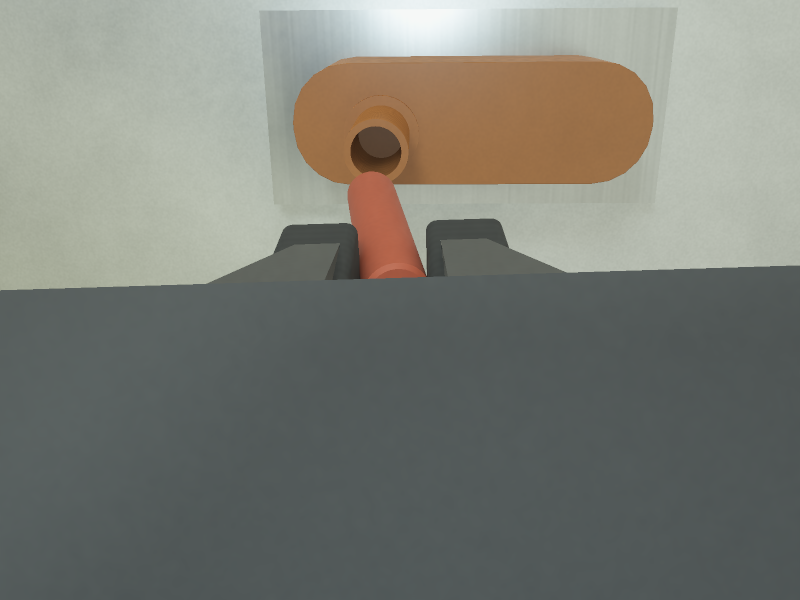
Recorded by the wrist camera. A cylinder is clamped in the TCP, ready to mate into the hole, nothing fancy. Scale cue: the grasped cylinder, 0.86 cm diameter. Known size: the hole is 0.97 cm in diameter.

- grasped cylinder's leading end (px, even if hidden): x=371, y=194
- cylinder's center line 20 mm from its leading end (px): x=381, y=234
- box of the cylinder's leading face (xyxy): [350, 173, 392, 214]
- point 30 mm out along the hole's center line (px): x=365, y=187

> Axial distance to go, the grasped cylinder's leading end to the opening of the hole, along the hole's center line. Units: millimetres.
Can't tell exactly from nearly end-on: about 7 to 22 mm. A look from the side would help.
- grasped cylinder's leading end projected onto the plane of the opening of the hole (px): x=374, y=180
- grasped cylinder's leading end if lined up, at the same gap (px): x=372, y=163

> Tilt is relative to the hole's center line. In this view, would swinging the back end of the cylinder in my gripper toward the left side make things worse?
No

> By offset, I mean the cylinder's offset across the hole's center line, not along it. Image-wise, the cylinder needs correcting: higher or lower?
Higher

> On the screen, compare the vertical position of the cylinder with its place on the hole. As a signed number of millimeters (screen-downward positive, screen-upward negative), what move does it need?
-5.4 mm

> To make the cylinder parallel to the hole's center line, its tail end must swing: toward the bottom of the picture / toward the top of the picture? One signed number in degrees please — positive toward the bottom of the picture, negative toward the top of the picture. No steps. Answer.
-4

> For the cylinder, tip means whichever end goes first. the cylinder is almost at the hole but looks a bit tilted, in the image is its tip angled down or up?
its tip is angled up.

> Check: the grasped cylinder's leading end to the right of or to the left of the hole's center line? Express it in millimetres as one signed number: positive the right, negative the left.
-0.3
